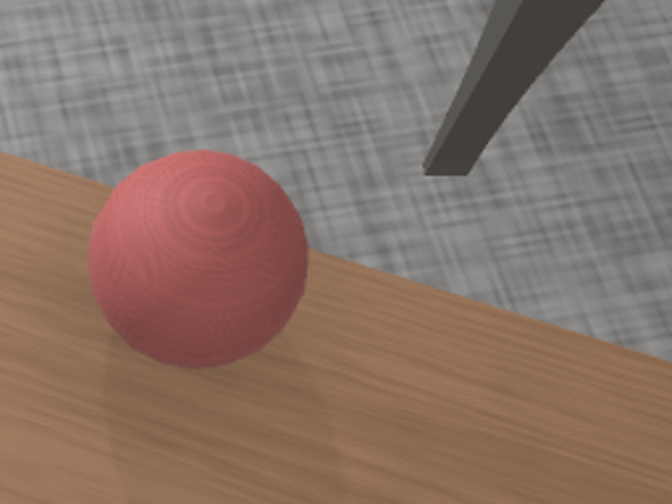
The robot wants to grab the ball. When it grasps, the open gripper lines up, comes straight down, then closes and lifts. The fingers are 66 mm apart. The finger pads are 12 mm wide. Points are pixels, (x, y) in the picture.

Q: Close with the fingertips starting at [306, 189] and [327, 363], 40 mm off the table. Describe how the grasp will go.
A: A finger catches its edge, and pushes it aside.
